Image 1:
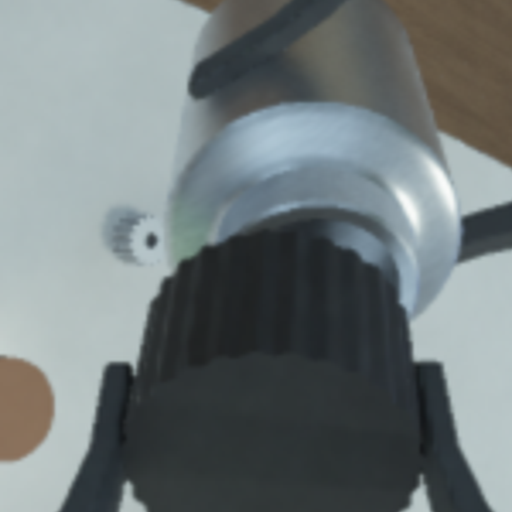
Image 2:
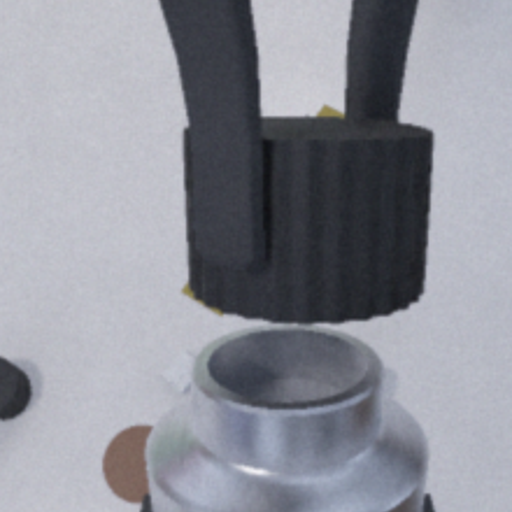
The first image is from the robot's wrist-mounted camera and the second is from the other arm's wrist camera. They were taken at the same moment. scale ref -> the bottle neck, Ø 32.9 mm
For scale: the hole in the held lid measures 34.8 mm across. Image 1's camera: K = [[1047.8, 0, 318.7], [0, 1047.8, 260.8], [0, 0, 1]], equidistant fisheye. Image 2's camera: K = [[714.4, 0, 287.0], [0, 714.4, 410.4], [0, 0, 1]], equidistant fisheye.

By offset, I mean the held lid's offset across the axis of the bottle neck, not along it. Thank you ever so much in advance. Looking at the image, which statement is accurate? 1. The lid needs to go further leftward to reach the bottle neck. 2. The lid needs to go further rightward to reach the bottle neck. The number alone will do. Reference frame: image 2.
1
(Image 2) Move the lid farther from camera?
No
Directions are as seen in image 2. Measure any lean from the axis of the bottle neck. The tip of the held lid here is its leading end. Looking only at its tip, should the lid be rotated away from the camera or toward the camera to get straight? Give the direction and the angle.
Away from the camera, 2°
